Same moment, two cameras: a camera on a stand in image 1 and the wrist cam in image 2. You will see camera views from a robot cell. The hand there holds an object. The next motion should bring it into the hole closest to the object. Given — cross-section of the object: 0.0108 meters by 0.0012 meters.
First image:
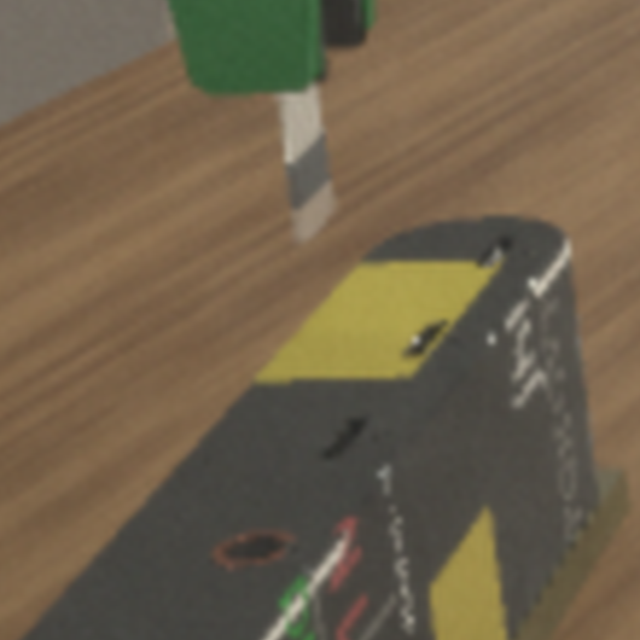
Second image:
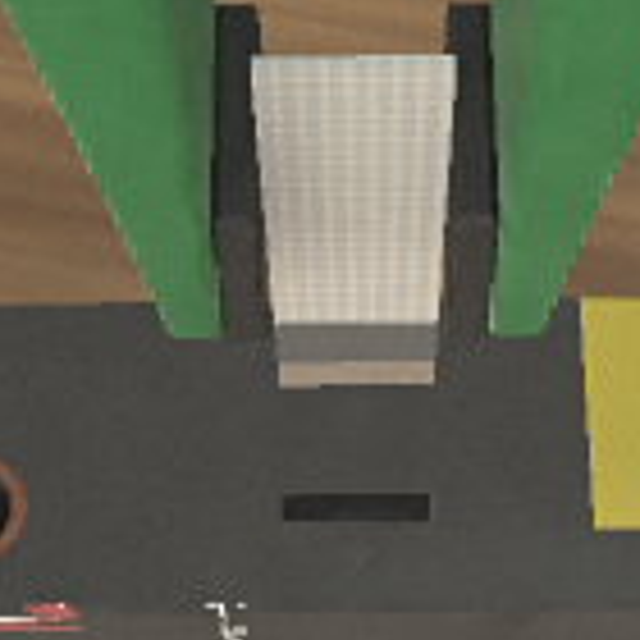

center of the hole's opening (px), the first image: (344, 437)
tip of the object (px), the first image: (315, 226)
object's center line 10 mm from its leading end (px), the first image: (304, 147)
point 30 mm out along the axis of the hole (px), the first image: (312, 202)
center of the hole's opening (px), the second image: (357, 506)
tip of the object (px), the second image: (356, 376)
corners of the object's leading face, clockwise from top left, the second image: (280, 369), (432, 368), (433, 384), (279, 385)
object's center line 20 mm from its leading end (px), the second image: (355, 250)
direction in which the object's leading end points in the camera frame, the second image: [0.02, 0.45, 0.89]
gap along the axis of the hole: 27 mm
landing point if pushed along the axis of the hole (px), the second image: (357, 506)
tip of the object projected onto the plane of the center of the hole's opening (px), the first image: (344, 437)
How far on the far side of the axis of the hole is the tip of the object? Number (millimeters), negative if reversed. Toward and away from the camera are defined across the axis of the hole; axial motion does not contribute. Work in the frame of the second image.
0
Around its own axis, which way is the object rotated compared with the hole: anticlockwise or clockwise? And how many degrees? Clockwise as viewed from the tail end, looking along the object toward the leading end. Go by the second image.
0°
